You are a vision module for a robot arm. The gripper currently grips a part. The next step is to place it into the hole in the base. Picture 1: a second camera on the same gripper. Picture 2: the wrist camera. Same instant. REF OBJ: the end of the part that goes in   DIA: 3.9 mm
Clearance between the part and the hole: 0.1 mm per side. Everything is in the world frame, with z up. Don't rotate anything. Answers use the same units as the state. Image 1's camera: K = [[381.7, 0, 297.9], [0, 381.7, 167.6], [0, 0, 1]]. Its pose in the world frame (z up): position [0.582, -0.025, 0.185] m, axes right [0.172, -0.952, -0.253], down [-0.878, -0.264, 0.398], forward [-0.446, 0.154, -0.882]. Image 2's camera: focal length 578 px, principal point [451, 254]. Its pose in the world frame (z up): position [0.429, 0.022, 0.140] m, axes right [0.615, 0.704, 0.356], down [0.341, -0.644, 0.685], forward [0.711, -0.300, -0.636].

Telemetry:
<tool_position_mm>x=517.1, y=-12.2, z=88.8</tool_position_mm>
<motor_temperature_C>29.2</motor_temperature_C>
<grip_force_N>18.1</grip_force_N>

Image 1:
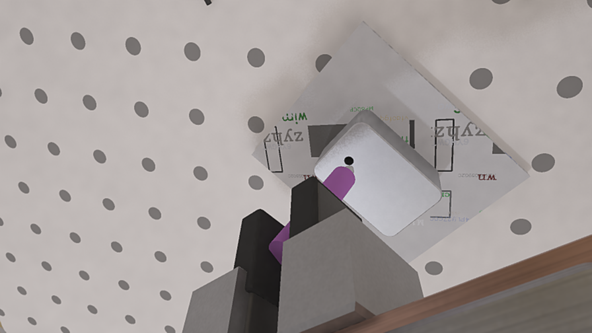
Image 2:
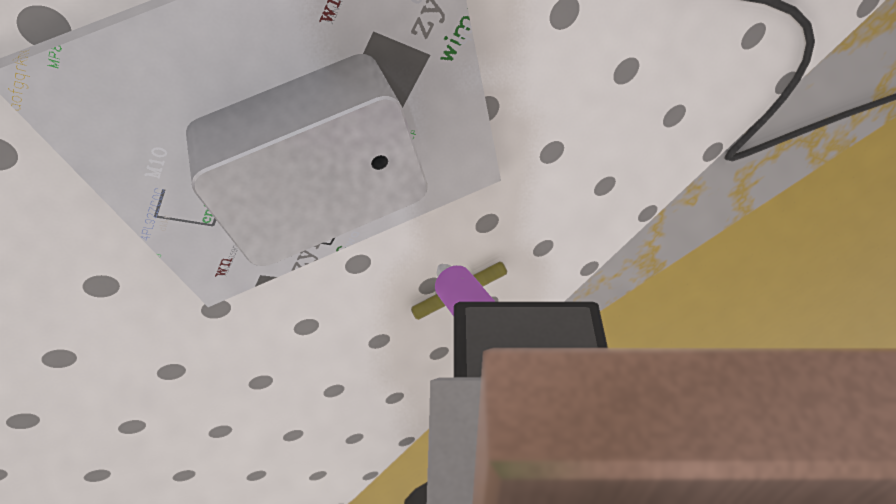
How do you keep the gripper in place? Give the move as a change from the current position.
x=0.0, y=0.0, z=0.0
